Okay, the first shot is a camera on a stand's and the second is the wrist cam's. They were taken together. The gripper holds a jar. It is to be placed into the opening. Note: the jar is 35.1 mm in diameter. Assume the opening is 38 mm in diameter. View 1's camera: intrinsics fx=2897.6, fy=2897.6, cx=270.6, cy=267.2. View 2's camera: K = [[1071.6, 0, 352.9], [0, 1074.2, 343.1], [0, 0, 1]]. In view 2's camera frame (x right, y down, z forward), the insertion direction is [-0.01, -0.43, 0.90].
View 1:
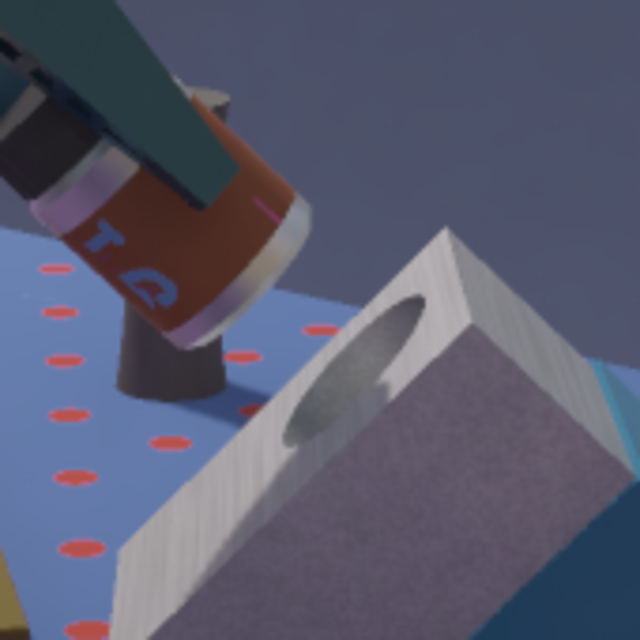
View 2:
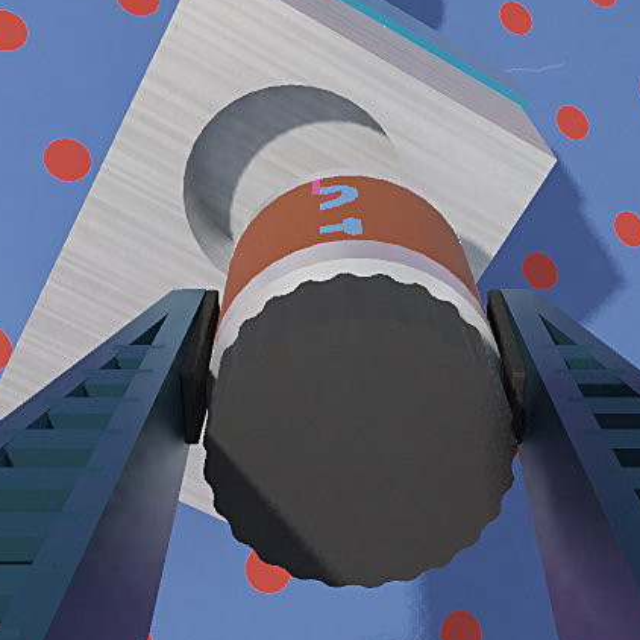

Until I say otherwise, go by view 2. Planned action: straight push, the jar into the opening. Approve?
Not yet. Move the jar 9.2 mm to the left and 3.5 mm nearer to the camera. Then guide it straight in.
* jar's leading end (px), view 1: [250, 282]
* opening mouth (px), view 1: [353, 370]
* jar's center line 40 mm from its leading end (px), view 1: [89, 132]
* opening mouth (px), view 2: [294, 196]
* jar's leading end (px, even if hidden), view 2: [347, 278]
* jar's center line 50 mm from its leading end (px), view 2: [359, 452]
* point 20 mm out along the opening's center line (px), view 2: [289, 236]
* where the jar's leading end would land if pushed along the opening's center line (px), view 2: [346, 219]
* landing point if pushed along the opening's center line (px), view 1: [358, 383]
